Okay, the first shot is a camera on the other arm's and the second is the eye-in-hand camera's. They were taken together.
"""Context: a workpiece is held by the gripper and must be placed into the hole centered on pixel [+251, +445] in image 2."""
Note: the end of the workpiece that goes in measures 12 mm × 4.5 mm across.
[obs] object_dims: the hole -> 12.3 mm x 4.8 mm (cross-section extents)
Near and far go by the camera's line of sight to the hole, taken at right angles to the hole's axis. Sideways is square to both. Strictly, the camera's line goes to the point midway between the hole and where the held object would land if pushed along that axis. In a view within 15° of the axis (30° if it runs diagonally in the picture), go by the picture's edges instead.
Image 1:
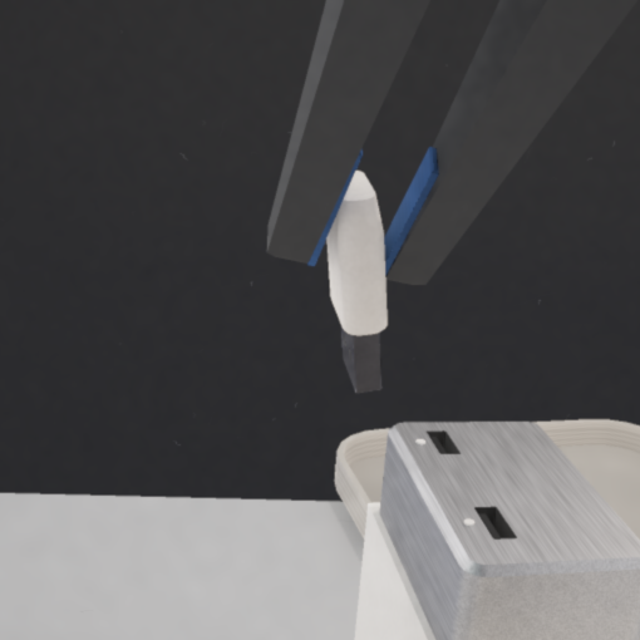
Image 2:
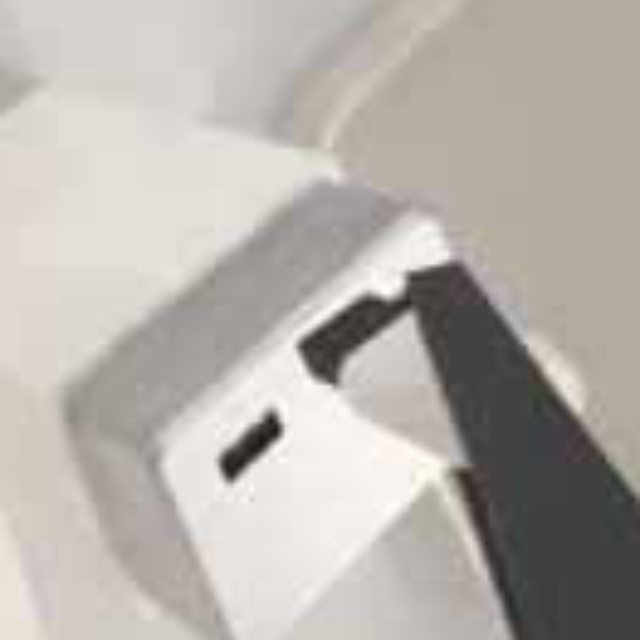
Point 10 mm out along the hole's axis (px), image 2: (300, 472)
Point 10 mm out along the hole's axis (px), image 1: (502, 474)
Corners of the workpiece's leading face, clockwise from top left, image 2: (292, 343), (366, 289), (383, 322), (309, 377)

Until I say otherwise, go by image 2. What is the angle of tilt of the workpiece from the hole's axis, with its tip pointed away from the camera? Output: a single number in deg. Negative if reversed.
13

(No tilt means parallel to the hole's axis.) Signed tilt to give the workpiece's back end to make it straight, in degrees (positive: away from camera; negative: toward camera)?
+13°
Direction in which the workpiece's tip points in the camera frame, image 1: [0.01, 0.86, 0.52]
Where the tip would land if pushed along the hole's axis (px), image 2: (184, 270)
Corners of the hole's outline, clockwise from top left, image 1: (473, 507), (496, 506), (517, 538), (493, 539)

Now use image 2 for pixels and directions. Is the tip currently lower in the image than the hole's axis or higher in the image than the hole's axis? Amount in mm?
17.6 mm higher

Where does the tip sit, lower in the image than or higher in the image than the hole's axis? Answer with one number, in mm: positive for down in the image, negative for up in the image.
-17.6
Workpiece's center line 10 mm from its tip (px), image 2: (386, 353)
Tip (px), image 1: (362, 374)
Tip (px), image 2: (338, 332)

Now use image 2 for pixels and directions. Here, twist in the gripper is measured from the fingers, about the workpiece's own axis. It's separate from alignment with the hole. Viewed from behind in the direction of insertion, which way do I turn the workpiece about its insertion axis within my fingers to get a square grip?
Clockwise

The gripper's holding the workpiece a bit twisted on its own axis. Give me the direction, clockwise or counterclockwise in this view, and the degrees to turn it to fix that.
Clockwise, 3°

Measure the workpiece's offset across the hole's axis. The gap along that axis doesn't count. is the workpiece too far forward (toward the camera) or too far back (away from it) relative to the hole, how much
too far forward, 21.9 mm

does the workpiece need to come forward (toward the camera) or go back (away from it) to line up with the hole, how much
back, 21.9 mm
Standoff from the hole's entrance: 29.5 mm
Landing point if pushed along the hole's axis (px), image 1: (348, 525)
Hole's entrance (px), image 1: (495, 522)

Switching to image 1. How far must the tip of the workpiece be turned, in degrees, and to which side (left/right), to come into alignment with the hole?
6 degrees, left

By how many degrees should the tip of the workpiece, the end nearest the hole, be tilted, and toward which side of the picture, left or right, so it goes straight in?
6° to the left
